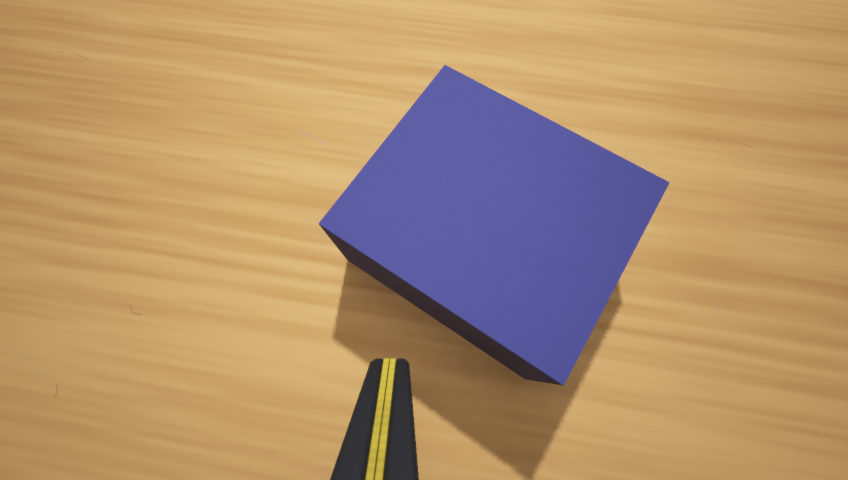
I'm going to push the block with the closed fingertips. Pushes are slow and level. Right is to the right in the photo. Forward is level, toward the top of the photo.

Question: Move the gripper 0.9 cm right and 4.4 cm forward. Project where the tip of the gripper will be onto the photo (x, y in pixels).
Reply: (427, 204)

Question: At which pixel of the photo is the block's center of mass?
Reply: (486, 226)

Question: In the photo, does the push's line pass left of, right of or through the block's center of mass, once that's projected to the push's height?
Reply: Left of it

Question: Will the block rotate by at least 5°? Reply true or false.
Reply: true

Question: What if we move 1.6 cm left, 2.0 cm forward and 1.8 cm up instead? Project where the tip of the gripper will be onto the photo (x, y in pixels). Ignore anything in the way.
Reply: (312, 268)

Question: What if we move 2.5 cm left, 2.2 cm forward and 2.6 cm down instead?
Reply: (325, 293)

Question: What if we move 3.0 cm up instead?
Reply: (374, 363)

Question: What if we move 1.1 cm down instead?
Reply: (393, 363)

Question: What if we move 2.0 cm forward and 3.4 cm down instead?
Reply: (401, 303)
